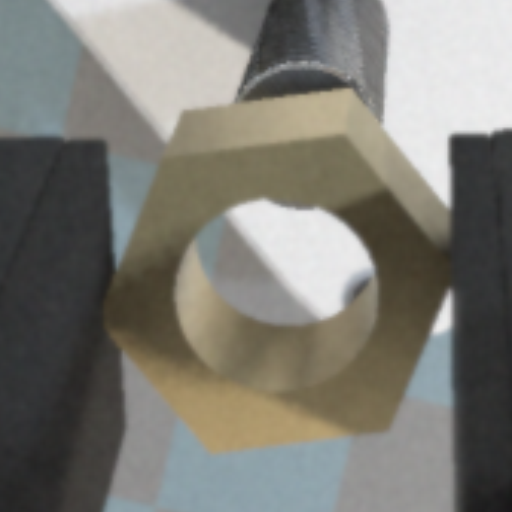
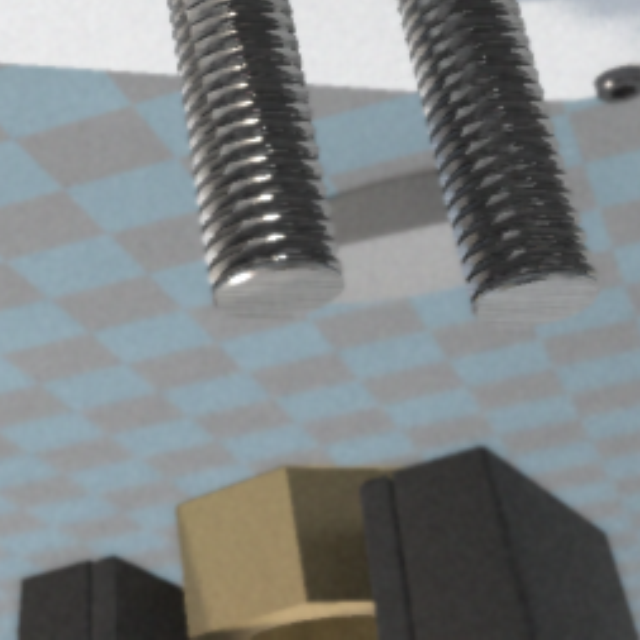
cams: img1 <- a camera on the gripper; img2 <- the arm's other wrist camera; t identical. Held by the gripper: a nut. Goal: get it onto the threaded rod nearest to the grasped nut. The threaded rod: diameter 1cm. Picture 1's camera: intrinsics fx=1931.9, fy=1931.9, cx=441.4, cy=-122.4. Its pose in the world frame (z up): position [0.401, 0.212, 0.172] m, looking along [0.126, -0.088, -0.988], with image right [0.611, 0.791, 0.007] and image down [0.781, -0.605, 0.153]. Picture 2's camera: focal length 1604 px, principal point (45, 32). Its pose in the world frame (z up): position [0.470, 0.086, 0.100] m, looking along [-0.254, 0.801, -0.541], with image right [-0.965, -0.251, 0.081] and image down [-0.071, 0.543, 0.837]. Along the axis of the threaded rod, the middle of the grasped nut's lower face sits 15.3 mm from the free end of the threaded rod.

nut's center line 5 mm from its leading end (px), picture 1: (282, 270)
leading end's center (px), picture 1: (288, 237)
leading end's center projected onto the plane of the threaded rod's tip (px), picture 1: (306, 155)
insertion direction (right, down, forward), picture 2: [-0.08, -0.84, 0.54]

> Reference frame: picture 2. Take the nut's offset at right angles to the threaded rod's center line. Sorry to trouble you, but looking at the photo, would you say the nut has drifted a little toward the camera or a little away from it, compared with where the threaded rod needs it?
toward

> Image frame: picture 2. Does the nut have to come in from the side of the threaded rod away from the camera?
No
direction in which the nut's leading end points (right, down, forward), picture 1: [-0.01, -0.17, 0.99]
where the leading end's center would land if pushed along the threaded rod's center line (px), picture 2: (269, 292)
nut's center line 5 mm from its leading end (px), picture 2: (317, 580)
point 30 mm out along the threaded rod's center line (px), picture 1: (262, 319)

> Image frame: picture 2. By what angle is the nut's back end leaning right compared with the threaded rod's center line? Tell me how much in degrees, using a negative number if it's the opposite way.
0
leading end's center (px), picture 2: (304, 504)
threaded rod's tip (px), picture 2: (279, 296)
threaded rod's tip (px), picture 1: (302, 137)

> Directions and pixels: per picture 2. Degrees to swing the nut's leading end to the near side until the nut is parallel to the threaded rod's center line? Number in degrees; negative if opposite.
1

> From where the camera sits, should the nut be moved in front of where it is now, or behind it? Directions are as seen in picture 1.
in front

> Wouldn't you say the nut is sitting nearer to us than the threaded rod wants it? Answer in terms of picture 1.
No

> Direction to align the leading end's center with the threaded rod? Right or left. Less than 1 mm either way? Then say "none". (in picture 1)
none
